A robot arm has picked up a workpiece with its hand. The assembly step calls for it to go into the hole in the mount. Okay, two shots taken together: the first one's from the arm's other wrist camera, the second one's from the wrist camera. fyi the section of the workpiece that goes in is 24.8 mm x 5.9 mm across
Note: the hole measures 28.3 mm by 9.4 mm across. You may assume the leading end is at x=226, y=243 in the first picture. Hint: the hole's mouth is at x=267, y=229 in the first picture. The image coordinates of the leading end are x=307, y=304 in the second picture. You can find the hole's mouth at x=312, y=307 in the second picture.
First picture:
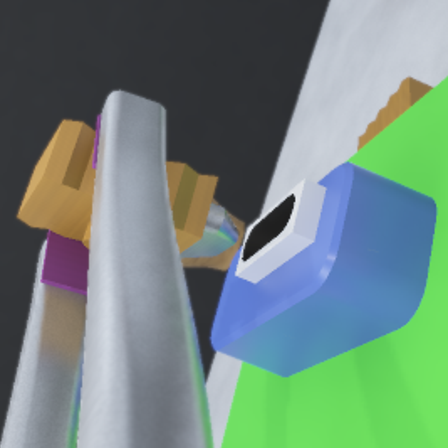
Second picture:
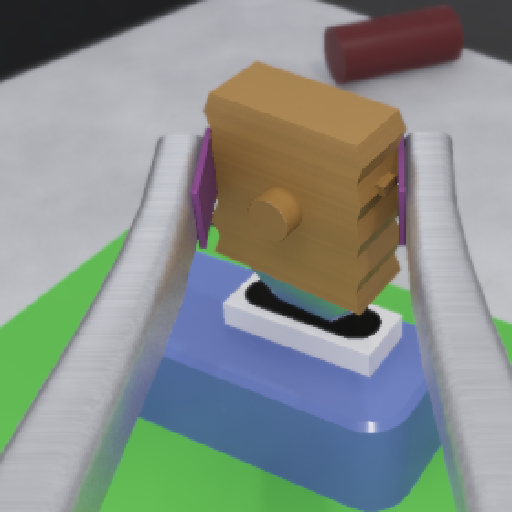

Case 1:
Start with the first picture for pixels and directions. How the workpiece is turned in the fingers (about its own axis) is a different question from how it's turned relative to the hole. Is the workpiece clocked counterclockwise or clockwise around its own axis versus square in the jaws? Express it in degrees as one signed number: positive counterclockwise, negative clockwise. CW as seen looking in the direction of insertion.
-31

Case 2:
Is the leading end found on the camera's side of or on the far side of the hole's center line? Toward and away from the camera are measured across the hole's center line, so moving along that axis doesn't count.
camera's side

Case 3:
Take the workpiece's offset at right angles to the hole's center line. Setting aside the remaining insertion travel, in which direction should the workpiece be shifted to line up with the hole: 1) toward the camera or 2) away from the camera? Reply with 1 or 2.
2

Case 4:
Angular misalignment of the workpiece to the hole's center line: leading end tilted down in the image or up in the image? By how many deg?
1 deg up

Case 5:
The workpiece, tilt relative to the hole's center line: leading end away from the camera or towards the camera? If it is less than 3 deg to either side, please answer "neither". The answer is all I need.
away

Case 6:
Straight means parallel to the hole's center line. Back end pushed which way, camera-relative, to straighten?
Away from the camera.

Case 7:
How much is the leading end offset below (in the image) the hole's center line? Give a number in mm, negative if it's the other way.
6

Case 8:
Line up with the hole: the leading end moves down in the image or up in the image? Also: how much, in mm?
6 mm up

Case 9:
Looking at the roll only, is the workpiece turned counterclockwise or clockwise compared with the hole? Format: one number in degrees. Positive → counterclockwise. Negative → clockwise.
-3
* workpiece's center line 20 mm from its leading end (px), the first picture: x=138, y=209
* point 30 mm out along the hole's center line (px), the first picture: x=141, y=177
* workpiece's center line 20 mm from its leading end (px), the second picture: x=306, y=212
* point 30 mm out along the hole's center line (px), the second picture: x=305, y=169
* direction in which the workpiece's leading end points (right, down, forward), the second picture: [-0.03, 0.85, 0.53]
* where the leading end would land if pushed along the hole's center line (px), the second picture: x=309, y=346
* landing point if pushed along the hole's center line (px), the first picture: x=266, y=260

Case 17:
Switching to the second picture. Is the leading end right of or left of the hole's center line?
left

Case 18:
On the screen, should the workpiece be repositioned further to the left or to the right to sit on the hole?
It should be repositioned further to the right.
